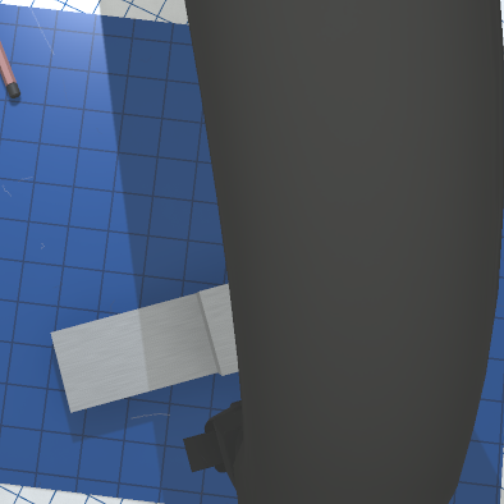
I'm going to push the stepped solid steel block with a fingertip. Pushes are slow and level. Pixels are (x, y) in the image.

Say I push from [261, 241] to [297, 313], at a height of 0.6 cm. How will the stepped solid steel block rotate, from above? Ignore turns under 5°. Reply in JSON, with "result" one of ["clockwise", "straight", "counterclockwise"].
{"result": "clockwise"}
